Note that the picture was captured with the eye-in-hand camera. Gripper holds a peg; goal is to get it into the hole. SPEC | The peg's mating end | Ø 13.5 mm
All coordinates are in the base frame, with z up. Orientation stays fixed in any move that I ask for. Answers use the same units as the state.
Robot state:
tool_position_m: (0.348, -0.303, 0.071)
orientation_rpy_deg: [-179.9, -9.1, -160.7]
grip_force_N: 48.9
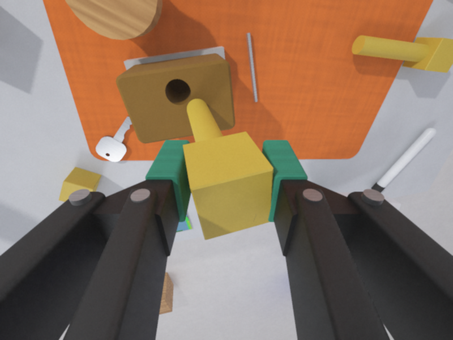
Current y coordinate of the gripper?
-0.303
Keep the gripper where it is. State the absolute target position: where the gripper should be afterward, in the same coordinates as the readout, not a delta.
(0.348, -0.303, 0.071)
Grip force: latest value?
48.9 N
